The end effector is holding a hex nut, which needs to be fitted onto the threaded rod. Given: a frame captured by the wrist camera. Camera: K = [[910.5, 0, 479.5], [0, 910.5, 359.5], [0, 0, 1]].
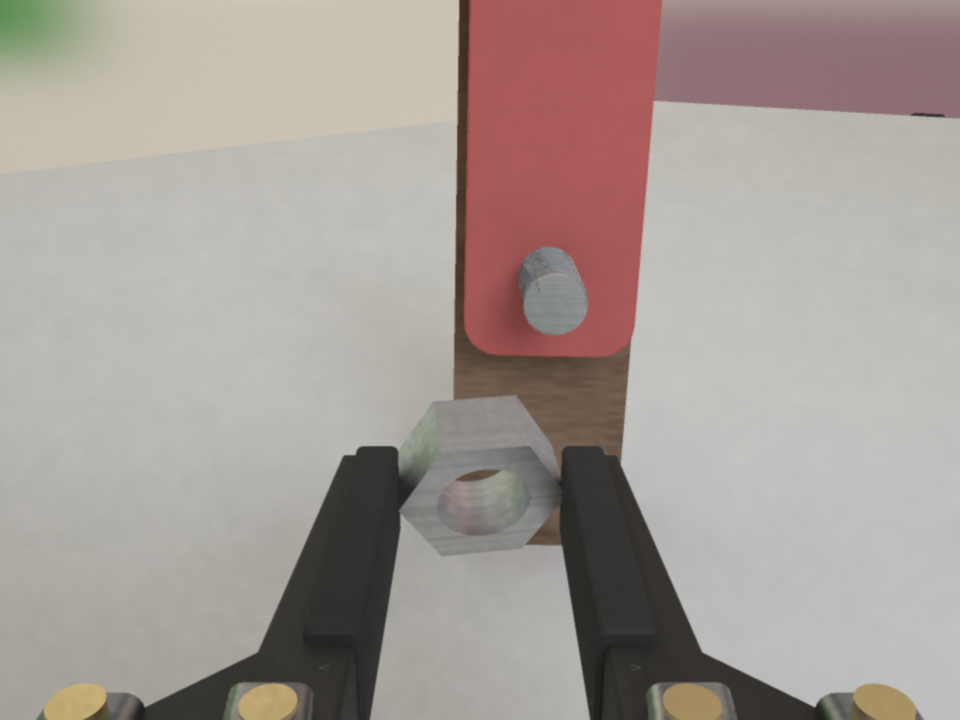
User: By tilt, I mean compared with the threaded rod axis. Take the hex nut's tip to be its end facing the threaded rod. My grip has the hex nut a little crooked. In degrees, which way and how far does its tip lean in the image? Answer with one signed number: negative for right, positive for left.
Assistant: 6°

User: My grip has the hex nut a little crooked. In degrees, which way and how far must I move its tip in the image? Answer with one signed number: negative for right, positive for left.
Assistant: -6°

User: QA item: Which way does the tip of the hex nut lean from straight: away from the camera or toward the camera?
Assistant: The tip leans 19° toward the camera.

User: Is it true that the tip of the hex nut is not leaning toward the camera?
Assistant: No

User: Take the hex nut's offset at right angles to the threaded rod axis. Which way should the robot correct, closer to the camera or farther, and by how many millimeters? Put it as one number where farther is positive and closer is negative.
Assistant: -7 mm

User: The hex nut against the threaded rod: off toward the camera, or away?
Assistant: away
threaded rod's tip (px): (555, 304)
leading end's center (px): (472, 449)
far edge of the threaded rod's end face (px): (559, 335)
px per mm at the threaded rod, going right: 5.6
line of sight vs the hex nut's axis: 44°
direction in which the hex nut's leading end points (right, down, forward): [-0.15, -0.61, 0.78]
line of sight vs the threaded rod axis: 17°
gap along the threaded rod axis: 41 mm
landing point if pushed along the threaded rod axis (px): (474, 353)
